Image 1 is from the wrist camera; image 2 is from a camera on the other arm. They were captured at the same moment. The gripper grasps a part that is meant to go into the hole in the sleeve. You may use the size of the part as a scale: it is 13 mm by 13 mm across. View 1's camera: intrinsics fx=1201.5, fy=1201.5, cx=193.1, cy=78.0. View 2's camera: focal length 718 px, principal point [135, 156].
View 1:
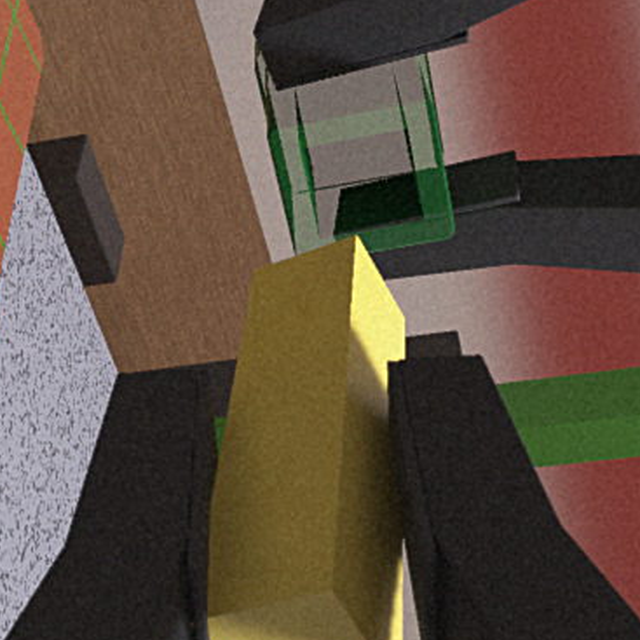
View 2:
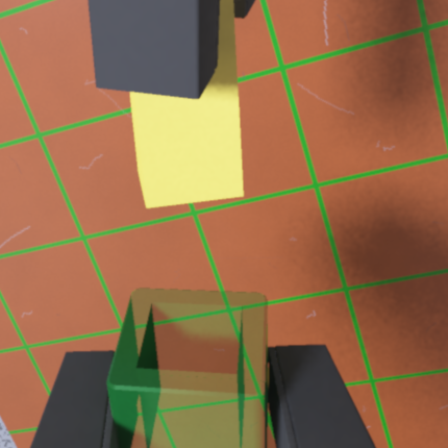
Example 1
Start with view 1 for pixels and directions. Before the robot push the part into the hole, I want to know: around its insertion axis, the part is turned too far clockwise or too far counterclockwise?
Too far counterclockwise
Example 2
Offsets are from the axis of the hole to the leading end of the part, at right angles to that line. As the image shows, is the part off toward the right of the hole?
No
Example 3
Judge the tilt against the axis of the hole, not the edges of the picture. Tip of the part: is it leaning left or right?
Right.
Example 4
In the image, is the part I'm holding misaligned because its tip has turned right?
Yes
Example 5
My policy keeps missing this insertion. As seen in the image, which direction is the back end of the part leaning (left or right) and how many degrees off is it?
Left, 7.2 degrees
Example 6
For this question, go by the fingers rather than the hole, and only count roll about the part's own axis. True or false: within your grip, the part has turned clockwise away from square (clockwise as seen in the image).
False
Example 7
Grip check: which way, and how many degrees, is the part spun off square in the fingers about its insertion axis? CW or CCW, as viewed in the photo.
CCW 23.7°
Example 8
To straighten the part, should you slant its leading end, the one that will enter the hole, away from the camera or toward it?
away
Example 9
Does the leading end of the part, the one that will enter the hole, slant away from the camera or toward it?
toward
